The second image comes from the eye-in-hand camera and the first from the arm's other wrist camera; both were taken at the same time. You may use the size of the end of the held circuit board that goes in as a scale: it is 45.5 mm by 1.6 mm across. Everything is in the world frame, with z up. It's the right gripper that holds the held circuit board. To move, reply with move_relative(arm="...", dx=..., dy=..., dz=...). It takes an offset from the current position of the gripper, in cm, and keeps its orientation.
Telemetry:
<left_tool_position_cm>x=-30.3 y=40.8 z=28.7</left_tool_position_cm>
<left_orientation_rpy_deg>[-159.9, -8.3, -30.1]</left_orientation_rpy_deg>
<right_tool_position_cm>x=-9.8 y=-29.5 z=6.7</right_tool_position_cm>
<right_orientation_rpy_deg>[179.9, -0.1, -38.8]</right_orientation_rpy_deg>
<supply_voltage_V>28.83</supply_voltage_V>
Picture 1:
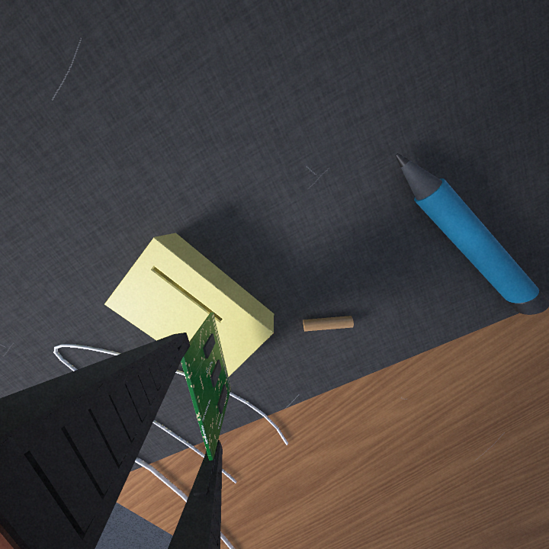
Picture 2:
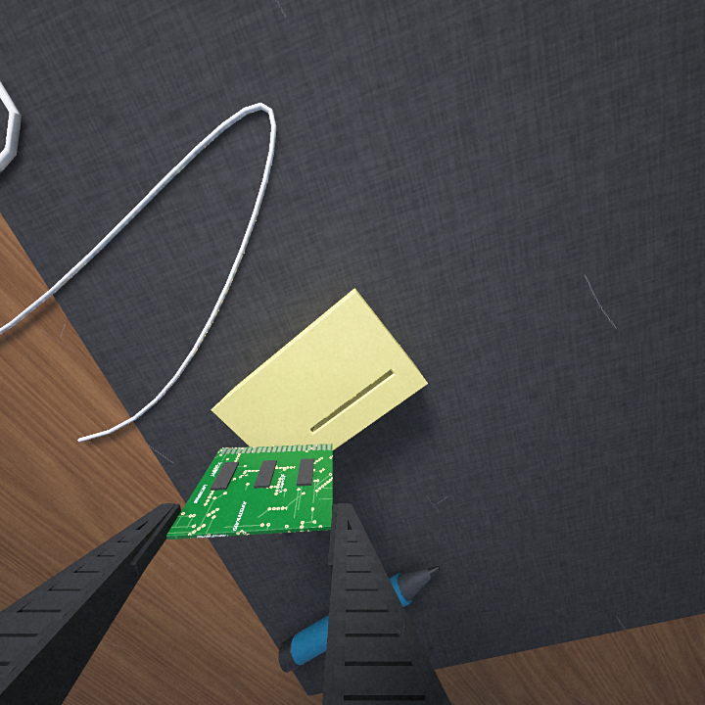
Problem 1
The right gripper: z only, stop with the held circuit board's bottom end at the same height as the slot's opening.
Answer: move_relative(arm="right", dx=0.0, dy=0.0, dz=-1.1)
